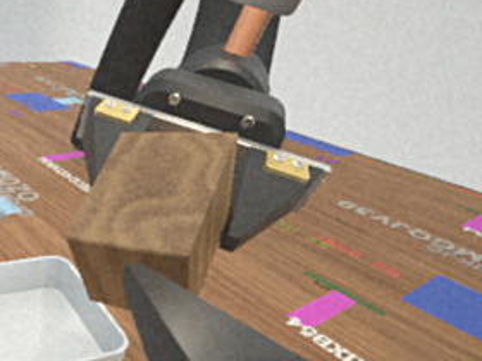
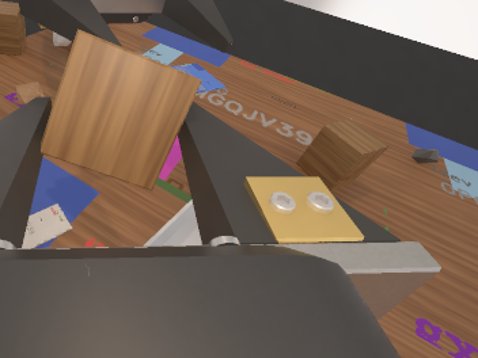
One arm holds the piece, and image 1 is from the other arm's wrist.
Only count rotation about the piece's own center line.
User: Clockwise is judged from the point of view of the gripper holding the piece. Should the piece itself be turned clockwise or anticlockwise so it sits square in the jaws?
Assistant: anticlockwise

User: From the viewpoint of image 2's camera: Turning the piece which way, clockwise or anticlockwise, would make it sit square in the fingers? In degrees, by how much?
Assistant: 20° anticlockwise

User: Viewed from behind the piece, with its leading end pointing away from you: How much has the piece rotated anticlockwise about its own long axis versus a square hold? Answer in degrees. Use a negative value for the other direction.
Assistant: -20

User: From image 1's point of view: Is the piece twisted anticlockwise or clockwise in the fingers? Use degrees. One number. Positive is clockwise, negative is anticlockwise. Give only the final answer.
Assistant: -20
